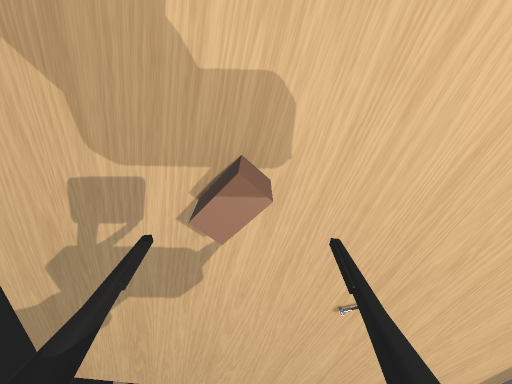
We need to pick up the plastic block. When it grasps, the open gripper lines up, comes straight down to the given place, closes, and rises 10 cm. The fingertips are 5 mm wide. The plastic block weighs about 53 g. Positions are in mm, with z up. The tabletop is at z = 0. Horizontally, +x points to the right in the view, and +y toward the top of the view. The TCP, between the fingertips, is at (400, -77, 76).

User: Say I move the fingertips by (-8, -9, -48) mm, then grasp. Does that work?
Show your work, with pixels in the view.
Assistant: Open fingertips: (174, 200) and (297, 203)
Their height above the table: 27 mm
Way in: clear.
The fingers overlap it by 6 mm from their tips.
Width at the pads: 46 mm
Once gripped, the pads press on it about 25° from head-on.
Weight: about 53 g
Center of mass: (231, 200), 7 mm horizontally from the middle of where it's gripped
The pads can hold that.
Answer: Yes

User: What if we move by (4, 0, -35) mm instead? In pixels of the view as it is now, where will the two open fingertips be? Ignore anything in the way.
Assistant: (181, 200) and (319, 203)
